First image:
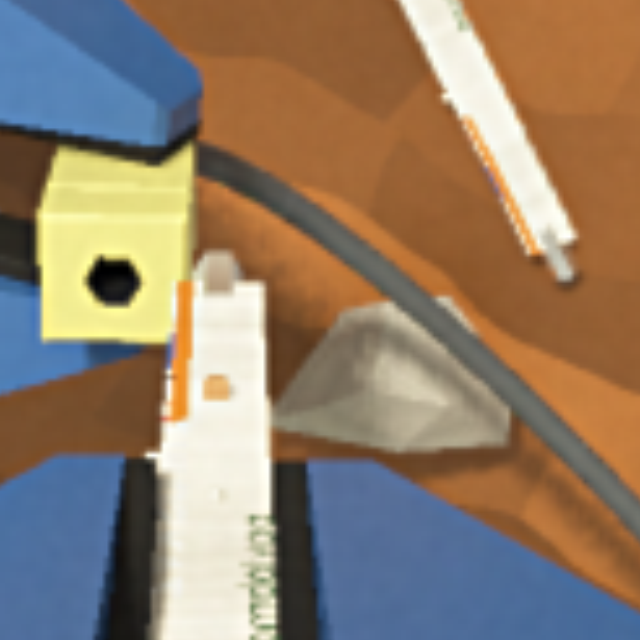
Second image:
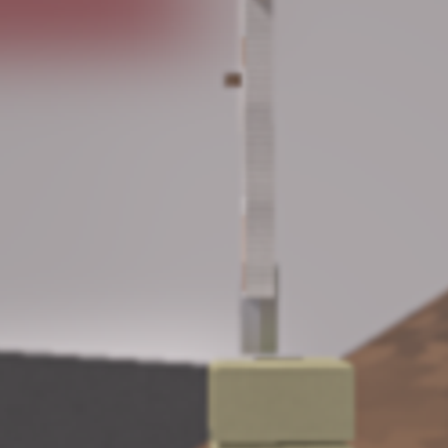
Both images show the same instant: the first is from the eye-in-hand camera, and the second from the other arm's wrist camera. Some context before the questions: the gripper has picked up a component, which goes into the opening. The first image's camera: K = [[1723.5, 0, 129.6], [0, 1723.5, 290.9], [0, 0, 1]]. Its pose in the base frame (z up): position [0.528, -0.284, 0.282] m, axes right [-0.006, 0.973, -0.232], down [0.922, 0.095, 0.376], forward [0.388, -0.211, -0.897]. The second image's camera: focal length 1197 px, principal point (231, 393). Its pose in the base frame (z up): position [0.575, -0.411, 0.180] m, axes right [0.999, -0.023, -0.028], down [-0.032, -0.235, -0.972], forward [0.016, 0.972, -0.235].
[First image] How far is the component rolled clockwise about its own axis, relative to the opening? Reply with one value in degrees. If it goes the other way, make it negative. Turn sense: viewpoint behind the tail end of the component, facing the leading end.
0

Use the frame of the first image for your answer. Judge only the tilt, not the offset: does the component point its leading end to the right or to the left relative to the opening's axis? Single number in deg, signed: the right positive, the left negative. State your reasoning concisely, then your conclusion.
Leading end at (217, 270)
30 mm back along its center line: (215, 459)
If it were straight, that would be at (210, 459)
The difference has a component of 5.1 px to the right
At about 15.87 px/mm, that's 5.1 / 15.87 = 0.3 mm
Its tail end leans asin(0.3 / 30) = 1° that way, so its leading end points to the left
Final answer: -1

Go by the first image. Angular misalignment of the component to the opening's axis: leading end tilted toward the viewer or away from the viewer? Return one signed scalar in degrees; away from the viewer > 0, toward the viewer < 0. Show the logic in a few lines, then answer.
If it were straight, the component would be seen about 23° from end-on
It's seen about 23° from end-on
Its tail end leans 23 - 23 = 0°
Final answer: 0

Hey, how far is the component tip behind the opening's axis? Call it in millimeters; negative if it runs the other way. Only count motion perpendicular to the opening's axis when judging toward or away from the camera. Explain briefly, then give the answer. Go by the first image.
The first image: leading end at (217, 270), opening at (113, 281)
The second image: leading end at (258, 354), opening at (277, 360)
Let g be the gap along the axis, d the offset away from the first image's camera, and s the offset to the right in the first image
s ≈ 8.1 mm
In the first image it looks -2.2 mm out along the axis: 0.41 g + 0.91 d - 0.07 s = -2.2
In the second image it looks 0.5 mm out along the axis: 1.0 g + 0.04 s = 0.5
Solving: g = 0.2 mm, d = -1.9 mm
Final answer: -1.9

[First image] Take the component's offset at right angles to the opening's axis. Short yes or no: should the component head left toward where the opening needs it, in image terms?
Yes

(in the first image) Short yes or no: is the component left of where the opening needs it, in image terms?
No
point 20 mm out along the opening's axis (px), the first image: (92, 397)
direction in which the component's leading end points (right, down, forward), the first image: [0.05, -0.41, 0.91]
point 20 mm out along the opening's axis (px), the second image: (276, 112)
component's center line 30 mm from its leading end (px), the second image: (256, 11)
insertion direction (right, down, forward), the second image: [0.01, 1.00, 0.07]
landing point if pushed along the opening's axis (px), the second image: (258, 356)
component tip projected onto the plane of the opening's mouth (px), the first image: (217, 270)
